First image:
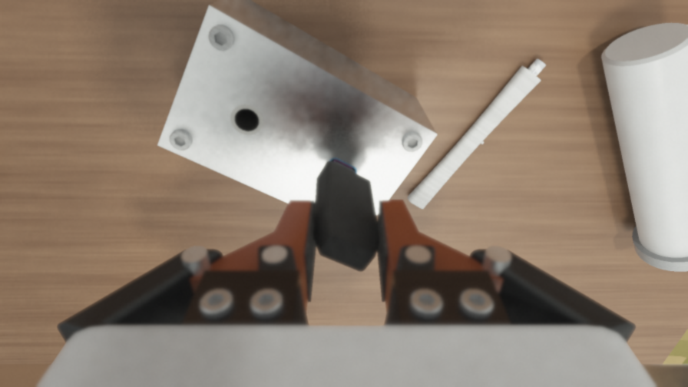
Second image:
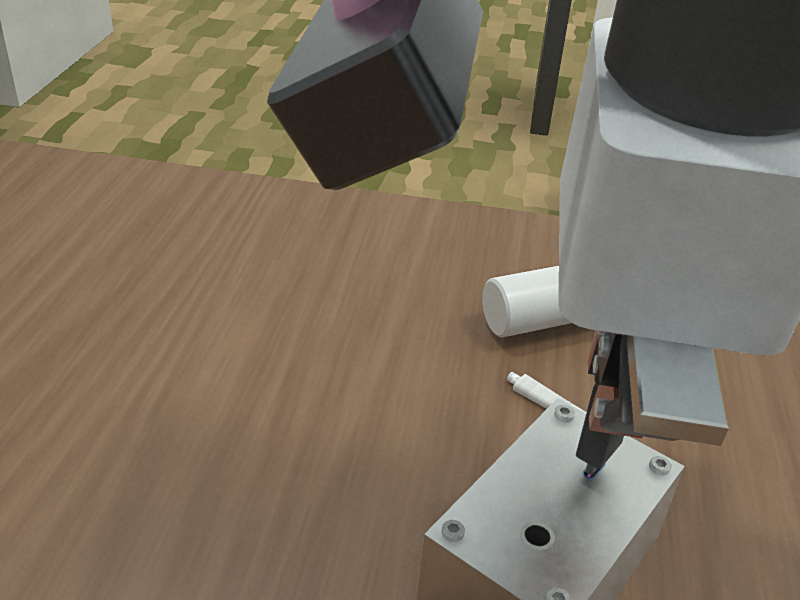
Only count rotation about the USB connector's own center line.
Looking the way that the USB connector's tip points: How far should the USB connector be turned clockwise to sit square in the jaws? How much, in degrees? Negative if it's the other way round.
-30

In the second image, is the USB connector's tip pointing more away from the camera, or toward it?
Away
